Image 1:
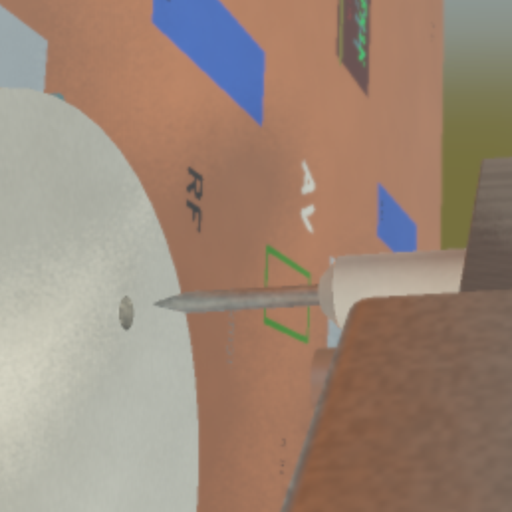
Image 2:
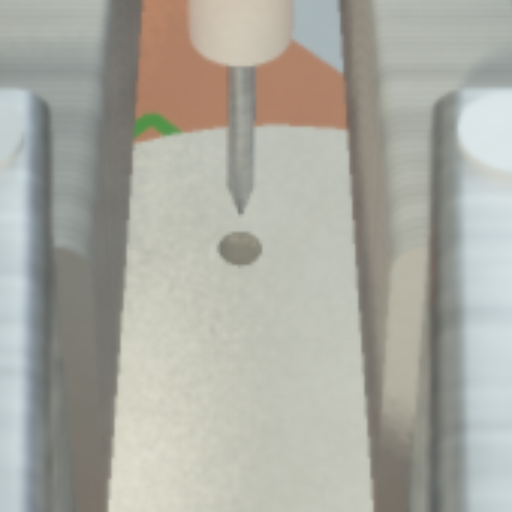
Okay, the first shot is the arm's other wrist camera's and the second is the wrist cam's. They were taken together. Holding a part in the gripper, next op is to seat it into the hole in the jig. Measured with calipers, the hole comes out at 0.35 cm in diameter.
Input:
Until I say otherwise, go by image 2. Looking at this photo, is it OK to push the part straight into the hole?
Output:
No. Swing the part's back end 2° toward the viewer, pivoting on its tip. Move the part 1.5 mm toward the viewer. Then slide it straight in.
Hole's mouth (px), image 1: (126, 313)
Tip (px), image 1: (154, 304)
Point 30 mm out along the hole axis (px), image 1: (418, 307)
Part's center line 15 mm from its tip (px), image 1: (299, 296)
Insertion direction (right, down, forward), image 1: [-1.00, 0.02, 0.06]
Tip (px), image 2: (240, 213)
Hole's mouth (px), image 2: (240, 248)
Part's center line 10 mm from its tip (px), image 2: (240, 122)
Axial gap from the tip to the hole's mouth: 2.4 mm
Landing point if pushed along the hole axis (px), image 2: (240, 233)
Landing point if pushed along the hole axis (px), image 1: (131, 304)
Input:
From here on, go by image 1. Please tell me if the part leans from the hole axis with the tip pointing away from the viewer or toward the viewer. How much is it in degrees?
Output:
Toward, 1°
